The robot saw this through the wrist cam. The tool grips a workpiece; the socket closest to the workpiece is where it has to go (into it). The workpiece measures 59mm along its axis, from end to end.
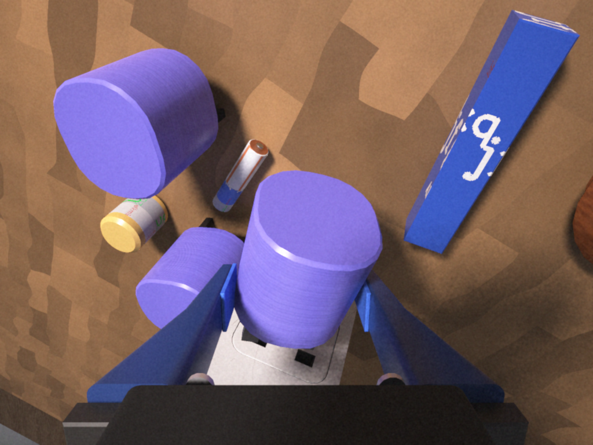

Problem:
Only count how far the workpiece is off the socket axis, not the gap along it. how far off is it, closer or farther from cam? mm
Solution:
closer, 11 mm
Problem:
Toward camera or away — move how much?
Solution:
11 mm away from the camera.
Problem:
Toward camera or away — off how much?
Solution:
11 mm toward the camera.
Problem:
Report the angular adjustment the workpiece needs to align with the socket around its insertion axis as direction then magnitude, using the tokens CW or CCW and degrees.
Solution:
CW 17.8
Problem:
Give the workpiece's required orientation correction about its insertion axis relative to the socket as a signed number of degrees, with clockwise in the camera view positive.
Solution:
17.8°
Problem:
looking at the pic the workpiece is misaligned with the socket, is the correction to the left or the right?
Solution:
to the right
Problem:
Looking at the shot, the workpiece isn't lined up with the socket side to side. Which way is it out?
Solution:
Left
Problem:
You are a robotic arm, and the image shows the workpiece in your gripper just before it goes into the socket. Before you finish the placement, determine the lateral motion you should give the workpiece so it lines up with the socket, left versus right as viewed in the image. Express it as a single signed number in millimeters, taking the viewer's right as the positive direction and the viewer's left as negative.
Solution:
+6 mm
